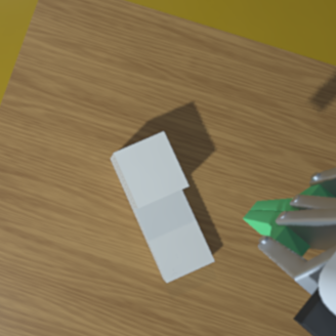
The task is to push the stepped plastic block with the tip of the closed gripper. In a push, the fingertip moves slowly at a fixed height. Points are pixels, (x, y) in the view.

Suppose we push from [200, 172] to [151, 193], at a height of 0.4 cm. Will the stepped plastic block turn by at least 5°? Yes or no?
No
